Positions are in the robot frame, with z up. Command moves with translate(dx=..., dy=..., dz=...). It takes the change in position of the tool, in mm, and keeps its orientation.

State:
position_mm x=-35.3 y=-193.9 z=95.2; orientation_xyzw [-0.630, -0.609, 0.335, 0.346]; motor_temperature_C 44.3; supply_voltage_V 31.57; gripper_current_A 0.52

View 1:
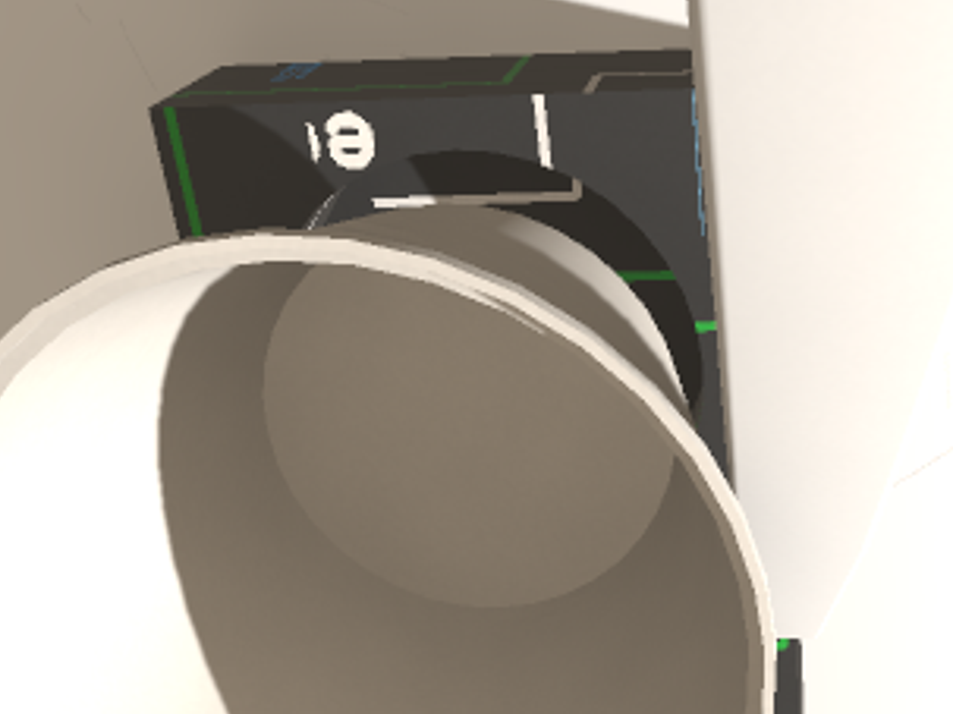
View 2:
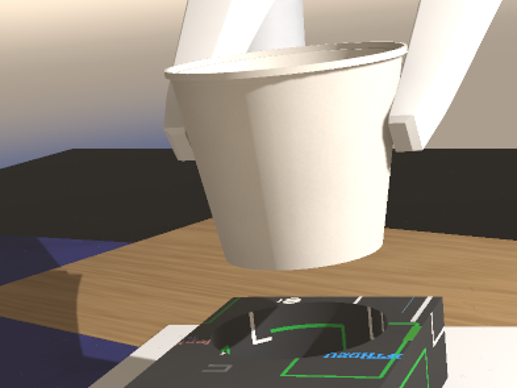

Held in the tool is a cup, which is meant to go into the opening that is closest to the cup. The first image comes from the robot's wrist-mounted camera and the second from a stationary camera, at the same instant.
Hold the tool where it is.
translate(dx=0.0, dy=0.0, dz=0.0)
